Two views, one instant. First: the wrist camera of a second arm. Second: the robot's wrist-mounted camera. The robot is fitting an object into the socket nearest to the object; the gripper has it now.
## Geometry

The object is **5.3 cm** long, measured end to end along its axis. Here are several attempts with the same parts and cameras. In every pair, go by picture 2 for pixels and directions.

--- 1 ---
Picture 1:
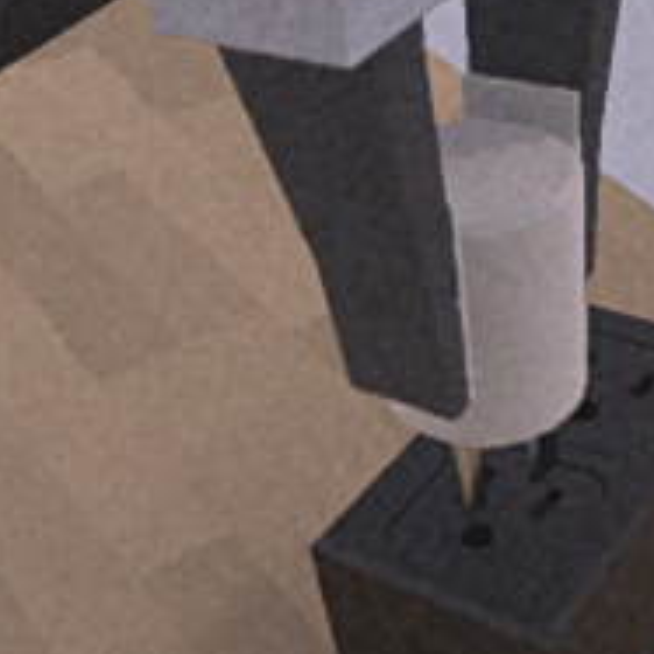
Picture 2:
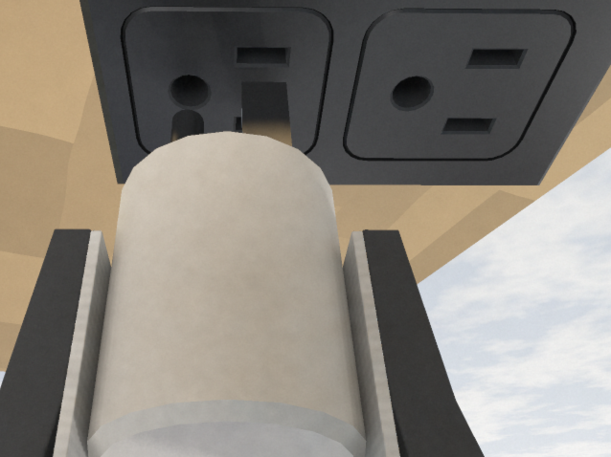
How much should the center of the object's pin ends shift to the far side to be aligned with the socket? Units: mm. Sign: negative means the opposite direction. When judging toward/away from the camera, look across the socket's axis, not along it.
0.0
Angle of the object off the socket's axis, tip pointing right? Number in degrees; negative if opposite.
0
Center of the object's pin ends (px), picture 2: (227, 120)
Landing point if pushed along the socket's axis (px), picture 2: (227, 92)

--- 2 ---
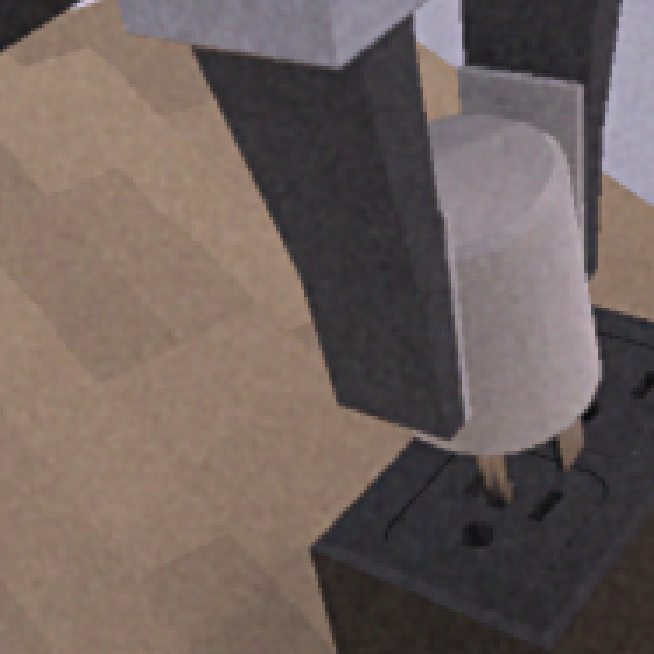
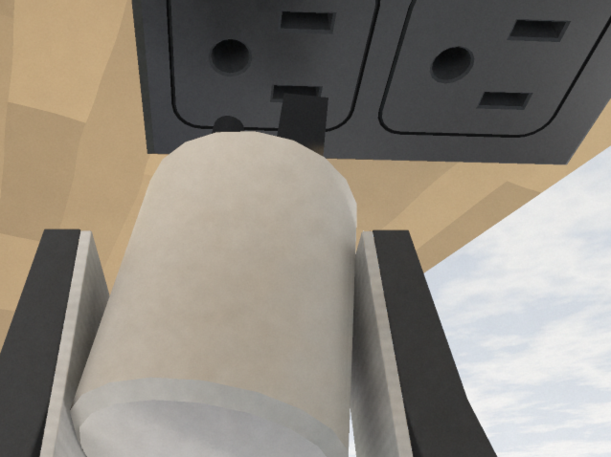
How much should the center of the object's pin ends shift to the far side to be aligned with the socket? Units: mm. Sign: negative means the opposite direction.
-5.0
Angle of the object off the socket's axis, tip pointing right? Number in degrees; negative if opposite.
+9
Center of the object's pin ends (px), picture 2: (267, 130)
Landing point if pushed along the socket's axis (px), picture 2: (265, 86)

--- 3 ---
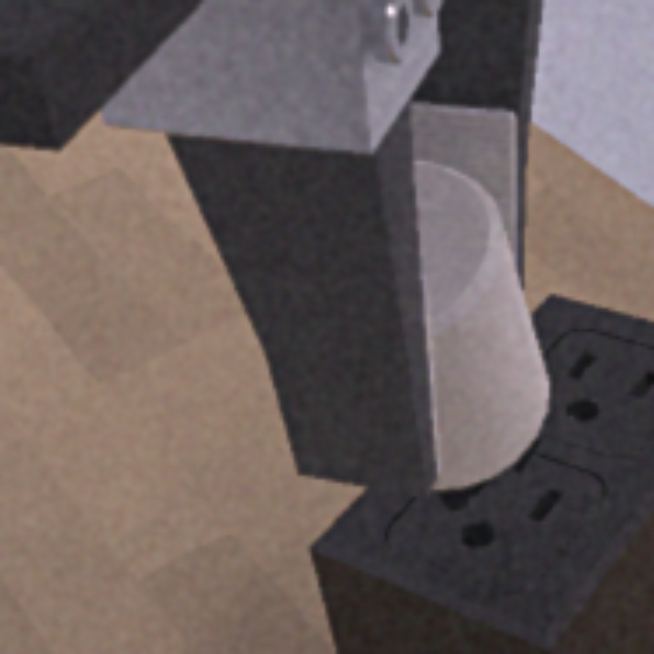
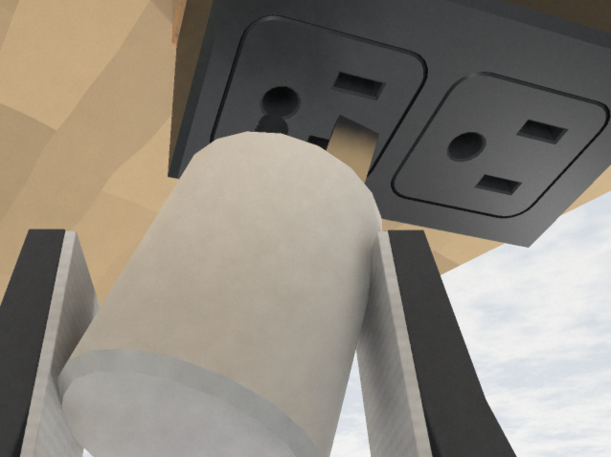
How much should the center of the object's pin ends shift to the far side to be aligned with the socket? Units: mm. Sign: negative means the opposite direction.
+2.4
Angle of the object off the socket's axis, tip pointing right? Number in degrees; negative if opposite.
+18
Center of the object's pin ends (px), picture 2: (308, 143)
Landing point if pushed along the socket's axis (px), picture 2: (302, 101)
